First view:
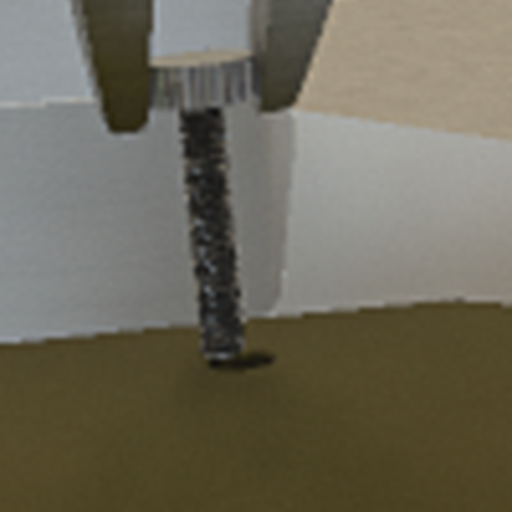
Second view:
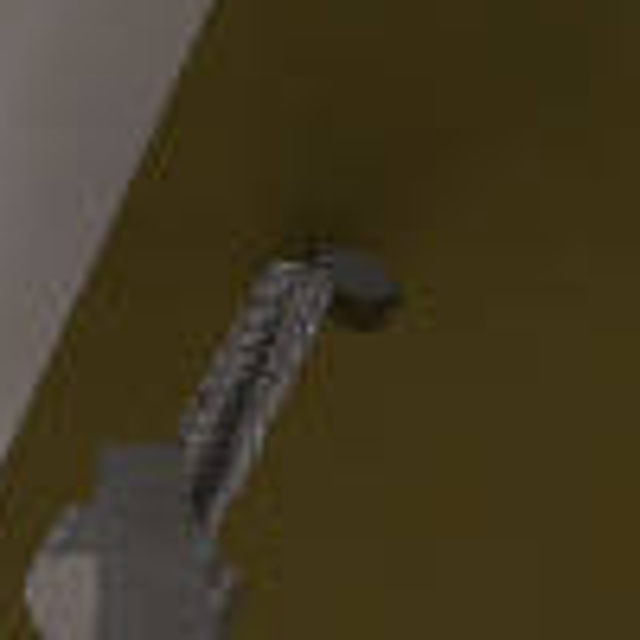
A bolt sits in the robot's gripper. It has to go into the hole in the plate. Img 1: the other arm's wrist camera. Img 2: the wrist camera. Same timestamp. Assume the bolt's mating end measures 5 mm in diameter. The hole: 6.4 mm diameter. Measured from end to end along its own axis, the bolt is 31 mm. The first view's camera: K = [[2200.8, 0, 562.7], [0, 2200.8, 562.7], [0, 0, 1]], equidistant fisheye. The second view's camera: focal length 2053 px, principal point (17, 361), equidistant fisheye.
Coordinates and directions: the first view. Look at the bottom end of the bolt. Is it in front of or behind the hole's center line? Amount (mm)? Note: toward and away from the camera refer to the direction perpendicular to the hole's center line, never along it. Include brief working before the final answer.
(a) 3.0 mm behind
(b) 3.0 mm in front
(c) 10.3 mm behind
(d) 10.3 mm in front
The first view: tip at (223, 351), hole at (241, 360)
The second view: tip at (298, 286), hole at (349, 290)
Let g be the gap along the axis, d the offset away from the first view's camera, and s the offset to the right in the first view
s ≈ -1.8 mm
In the first view it looks 1.0 mm out along the axis: 0.96 g + 0.28 d = 1.0
In the second view it looks -3.2 mm across the axis (right is positive): -0.99 d + 0.11 s = -3.2
Solving: g = 0.2 mm, d = 3.0 mm
Answer: a
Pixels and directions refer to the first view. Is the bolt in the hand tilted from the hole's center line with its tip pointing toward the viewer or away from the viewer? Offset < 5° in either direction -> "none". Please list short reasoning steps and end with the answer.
If it were straight, the bolt would be seen about 74° from end-on
It's seen about 75° from end-on
Its rear end leans 75 - 74 = 1° away from the viewer, so its tip points toward the viewer
Answer: none
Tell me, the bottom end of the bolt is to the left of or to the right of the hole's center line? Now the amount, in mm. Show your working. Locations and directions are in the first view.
Tip at (223, 351), hole at (241, 360)
Gap along the axis ≈ 0.2 mm
Pushed straight in, it lands at (223, 353)
Its miss has a component of 17.1 px to the left
Scale that way ≈ 9.7 px/mm
Offset = 17.1 / 9.7 = 1.8 mm
Answer: left, 1.8 mm
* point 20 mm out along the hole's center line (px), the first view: (225, 169)
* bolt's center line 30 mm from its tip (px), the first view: (196, 64)
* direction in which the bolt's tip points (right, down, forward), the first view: [0.05, 0.93, 0.36]
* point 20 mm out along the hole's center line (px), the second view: (252, 504)
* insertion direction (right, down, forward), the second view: [0.40, -0.66, 0.64]
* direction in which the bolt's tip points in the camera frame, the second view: [0.42, -0.65, 0.63]
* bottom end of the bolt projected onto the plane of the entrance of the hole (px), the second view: (299, 284)
